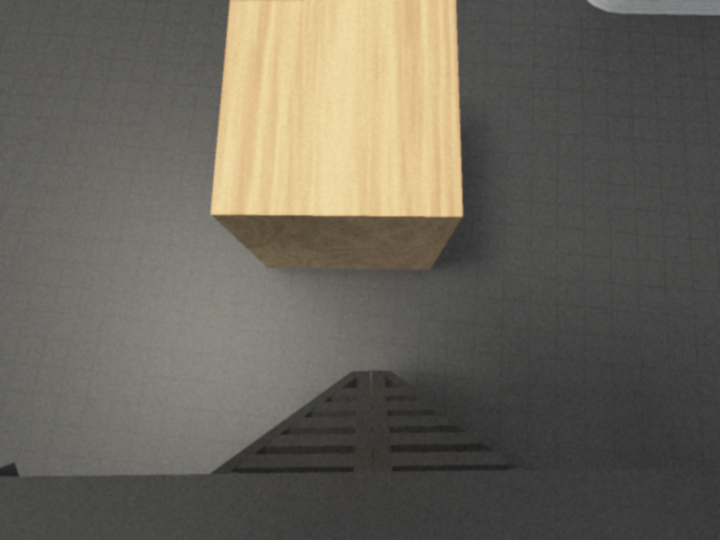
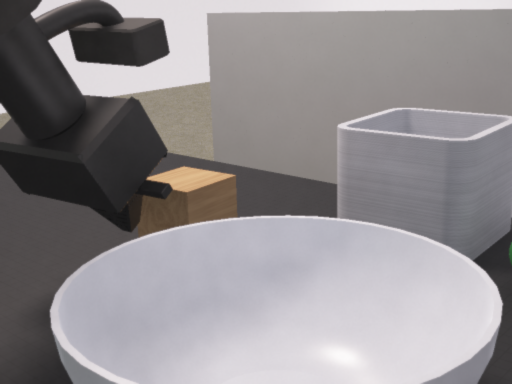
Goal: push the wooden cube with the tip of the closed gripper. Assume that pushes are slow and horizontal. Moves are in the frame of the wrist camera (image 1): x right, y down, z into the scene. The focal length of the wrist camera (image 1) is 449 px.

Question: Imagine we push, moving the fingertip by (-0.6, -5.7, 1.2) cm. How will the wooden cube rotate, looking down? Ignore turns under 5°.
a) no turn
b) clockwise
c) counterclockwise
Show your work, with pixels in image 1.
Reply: The push goes from (371, 389) to (345, 162).
In image 1, it goes mostly up.
The center of mass is at (345, 156). Projected to the push's height, it's at (343, 140).
The push's line passes through the center of mass.
Pushing up, through the center of mass, slides it with almost no turn.
Answer: a
